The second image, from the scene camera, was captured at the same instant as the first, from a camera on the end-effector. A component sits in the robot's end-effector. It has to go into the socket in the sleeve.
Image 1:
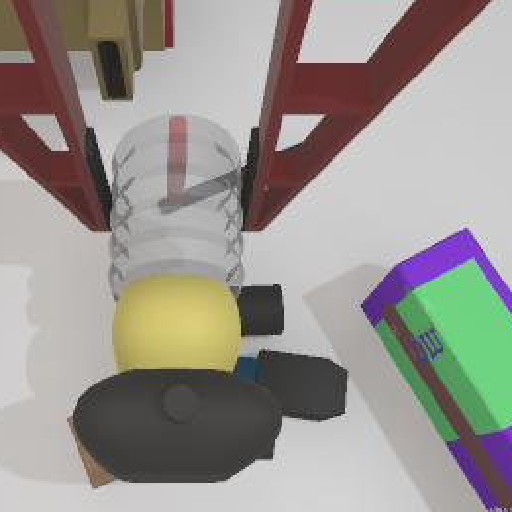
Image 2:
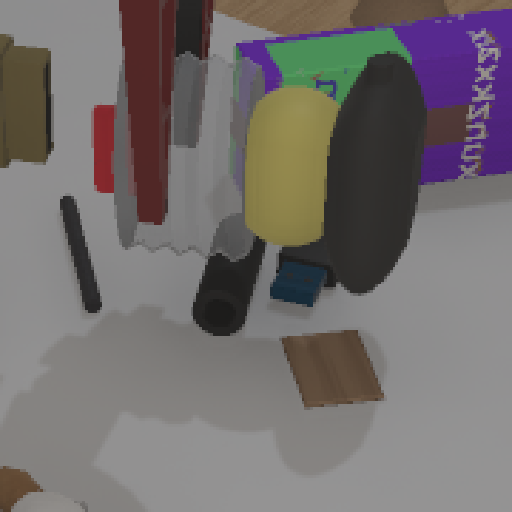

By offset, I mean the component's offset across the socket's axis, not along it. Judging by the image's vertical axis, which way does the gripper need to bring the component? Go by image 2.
Up
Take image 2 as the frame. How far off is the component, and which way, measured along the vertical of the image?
8 mm toward the bottom
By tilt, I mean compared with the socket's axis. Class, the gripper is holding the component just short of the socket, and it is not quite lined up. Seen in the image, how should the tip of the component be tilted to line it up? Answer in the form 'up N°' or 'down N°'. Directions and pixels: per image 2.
up 2°
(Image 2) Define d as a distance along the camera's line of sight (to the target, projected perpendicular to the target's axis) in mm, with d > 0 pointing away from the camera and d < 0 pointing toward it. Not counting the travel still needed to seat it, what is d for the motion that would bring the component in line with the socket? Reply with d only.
-21
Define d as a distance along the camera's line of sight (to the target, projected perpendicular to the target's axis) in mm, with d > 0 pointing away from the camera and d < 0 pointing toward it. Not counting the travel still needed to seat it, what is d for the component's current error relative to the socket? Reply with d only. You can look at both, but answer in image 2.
21
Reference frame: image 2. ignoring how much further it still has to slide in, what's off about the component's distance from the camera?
it's too far
